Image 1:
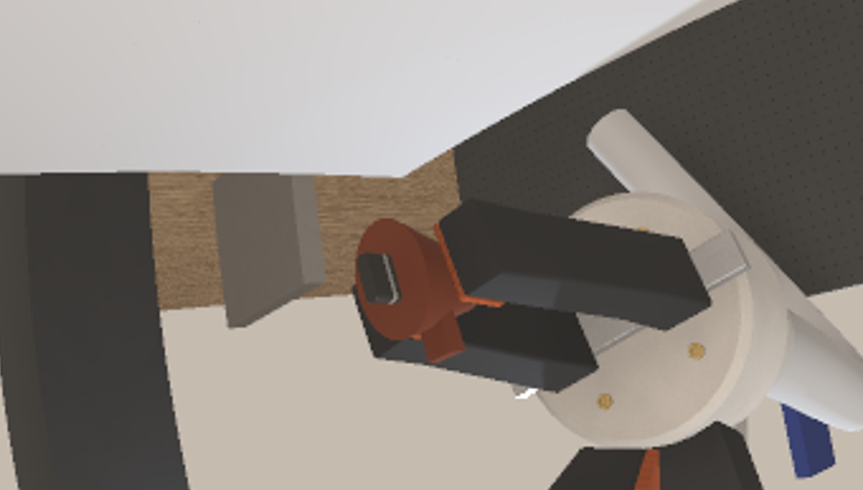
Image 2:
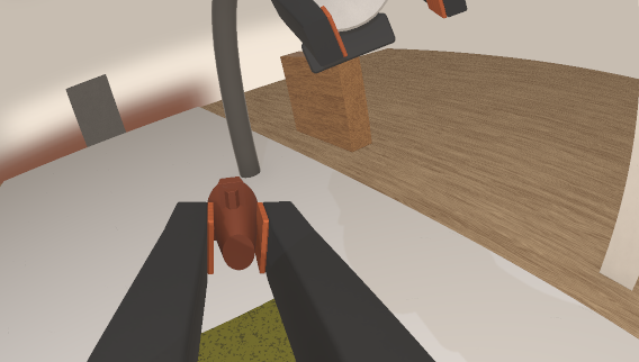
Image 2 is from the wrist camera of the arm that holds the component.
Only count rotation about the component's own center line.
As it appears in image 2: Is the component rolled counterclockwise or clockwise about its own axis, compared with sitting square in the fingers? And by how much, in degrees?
counterclockwise, 7 deg

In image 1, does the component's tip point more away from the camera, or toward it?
toward

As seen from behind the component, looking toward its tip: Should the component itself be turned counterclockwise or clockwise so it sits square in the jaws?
clockwise

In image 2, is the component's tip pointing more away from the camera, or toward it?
away
